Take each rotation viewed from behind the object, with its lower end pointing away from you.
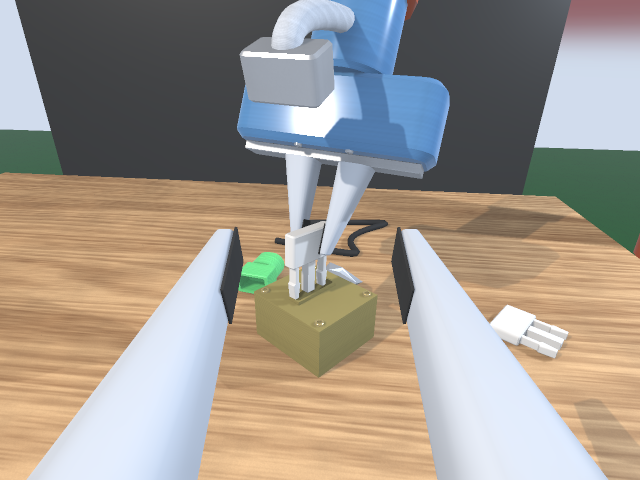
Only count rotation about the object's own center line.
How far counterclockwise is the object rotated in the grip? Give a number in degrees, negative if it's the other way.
-20
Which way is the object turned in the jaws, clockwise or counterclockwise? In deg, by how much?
20° clockwise
